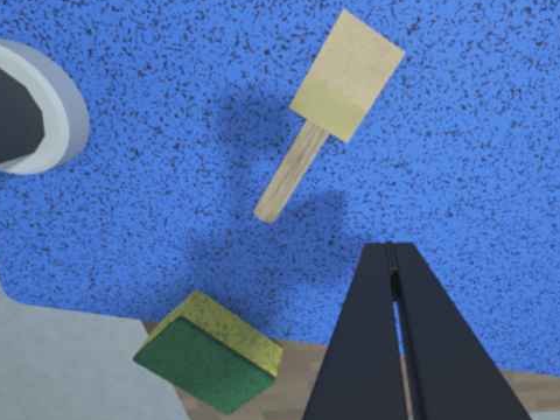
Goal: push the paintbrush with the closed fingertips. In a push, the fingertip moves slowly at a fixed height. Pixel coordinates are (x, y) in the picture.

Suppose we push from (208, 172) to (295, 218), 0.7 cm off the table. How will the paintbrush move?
It slides, and turns counterclockwise by about 20° (seen from above).
